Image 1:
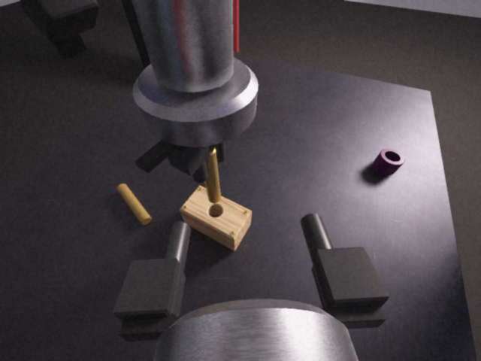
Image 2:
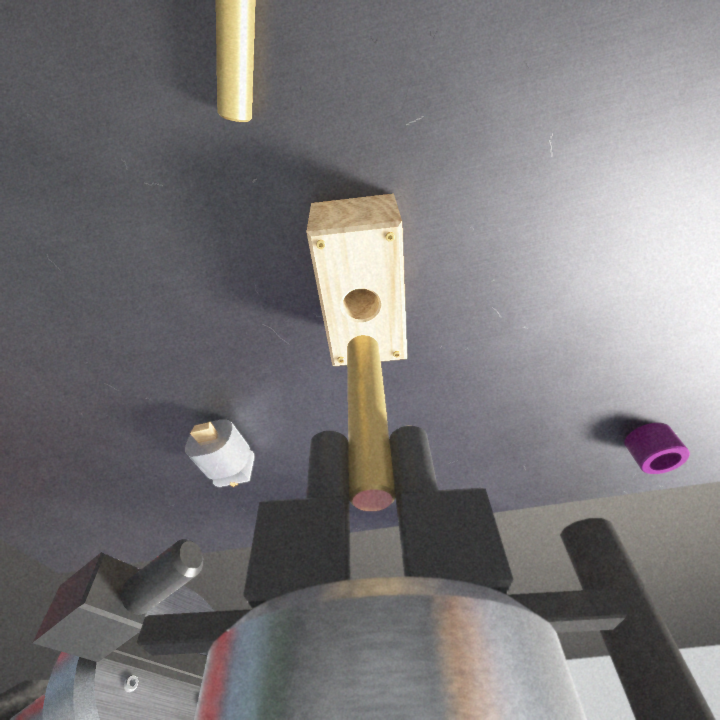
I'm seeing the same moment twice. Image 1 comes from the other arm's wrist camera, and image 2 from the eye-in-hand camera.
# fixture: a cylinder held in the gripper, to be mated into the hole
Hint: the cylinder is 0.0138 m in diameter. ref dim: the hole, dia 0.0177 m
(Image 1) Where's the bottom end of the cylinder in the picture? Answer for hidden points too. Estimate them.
x=214, y=198
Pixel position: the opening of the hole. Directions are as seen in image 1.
x=215, y=210
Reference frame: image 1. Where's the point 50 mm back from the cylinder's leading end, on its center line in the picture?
x=209, y=168
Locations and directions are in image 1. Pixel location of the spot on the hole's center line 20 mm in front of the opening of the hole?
x=213, y=201
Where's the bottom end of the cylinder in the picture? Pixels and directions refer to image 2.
x=362, y=346
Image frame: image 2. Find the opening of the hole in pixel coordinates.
x=360, y=305
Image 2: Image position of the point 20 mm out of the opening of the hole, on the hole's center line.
x=362, y=329
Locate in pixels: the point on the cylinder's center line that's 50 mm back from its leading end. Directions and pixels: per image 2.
x=368, y=437
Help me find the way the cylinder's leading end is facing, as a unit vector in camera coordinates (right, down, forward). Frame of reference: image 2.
[-0.03, -0.64, 0.77]
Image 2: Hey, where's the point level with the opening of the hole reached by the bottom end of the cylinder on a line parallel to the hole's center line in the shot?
x=360, y=309
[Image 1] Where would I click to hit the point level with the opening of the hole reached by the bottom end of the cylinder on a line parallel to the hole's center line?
x=216, y=211
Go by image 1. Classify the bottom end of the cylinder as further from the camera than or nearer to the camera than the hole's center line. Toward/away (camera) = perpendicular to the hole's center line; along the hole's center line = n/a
Nearer
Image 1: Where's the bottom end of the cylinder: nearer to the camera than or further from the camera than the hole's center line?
Nearer
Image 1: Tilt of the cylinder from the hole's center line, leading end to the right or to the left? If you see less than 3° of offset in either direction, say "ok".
ok
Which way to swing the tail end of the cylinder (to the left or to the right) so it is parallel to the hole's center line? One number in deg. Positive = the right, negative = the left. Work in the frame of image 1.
0
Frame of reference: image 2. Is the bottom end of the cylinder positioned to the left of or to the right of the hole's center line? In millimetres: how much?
0 mm
